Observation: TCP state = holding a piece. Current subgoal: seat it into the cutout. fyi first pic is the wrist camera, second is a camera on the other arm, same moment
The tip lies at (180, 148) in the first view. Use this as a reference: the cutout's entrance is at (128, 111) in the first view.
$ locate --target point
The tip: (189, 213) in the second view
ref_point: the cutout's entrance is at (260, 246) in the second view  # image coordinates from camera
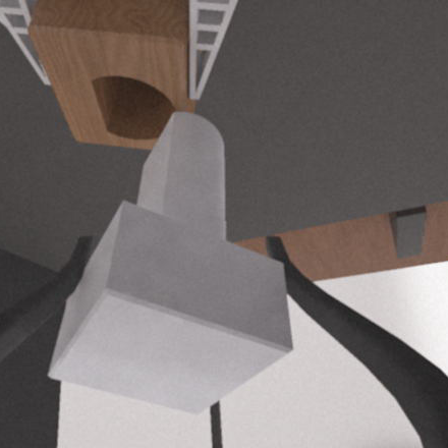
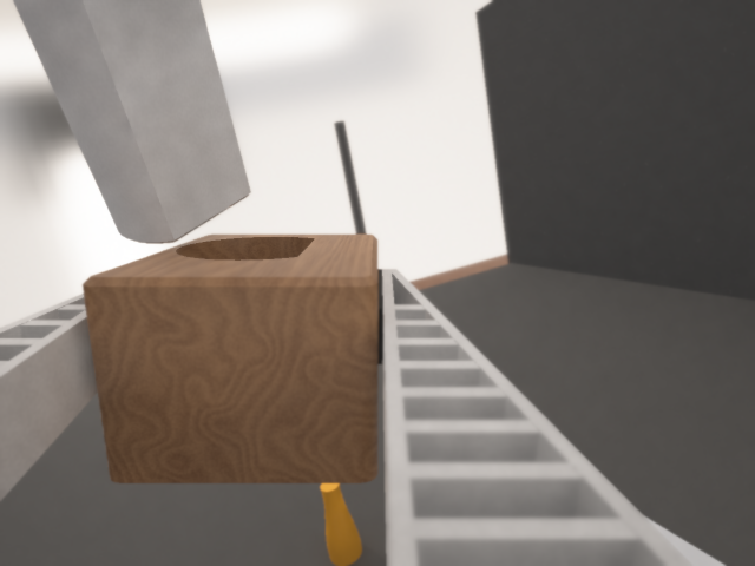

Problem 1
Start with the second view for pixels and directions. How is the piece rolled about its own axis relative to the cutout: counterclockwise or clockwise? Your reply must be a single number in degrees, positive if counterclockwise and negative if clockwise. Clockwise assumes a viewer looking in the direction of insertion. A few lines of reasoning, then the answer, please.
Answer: Across its tip, its midline runs from (139, 242) to (229, 190)
Matched to the cutout, that would run from (167, 243) to (206, 190)
So it's rolled about 27° clockwise
Final answer: -27
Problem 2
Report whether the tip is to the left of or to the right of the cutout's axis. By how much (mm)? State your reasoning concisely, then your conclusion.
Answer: Tip at (189, 213), cutout at (260, 246)
Gap along the axis ≈ 7.8 mm
Pushed straight in, it lands at (191, 240)
Its miss has a component of 68.0 px left
Scale that way ≈ 3.71 px/mm
Offset = 68.0 / 3.71 = 18.3 mm
Final answer: Left, 18.3 mm
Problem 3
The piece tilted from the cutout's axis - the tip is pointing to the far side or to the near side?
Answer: Far side
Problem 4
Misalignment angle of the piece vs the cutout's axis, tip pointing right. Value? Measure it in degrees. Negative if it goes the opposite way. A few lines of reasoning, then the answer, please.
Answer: Tip at (189, 213)
50 mm back along its center line: (120, 19)
If it were straight, that would be at (172, 26)
The difference has a component of 45.1 px left
At about 4.39 px/mm, that's 45.1 / 4.39 = 10.3 mm
Its rear end leans asin(10.3 / 50) = 12° that way, so its tip points right
Final answer: 12
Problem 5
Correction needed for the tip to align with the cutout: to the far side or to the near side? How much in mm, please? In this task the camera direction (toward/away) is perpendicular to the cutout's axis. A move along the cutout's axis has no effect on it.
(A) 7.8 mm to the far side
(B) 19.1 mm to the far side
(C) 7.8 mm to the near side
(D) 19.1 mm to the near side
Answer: D
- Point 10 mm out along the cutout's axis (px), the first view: (123, 130)
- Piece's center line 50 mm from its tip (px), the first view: (173, 230)
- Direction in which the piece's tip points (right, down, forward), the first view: [0.06, -0.75, 0.66]
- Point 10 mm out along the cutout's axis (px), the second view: (258, 209)
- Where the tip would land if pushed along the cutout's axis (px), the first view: (183, 134)
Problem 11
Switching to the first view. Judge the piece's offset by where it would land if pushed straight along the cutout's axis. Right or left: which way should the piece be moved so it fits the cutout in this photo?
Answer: left
